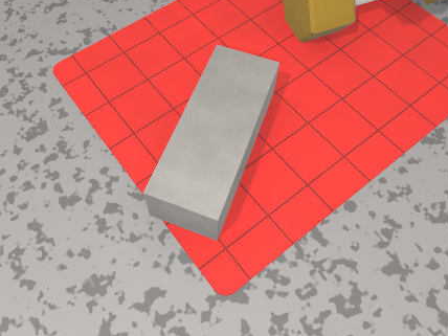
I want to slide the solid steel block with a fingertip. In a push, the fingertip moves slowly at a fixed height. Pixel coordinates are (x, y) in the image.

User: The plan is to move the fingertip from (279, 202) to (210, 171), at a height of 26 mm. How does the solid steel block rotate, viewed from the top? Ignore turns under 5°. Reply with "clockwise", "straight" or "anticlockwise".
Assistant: clockwise
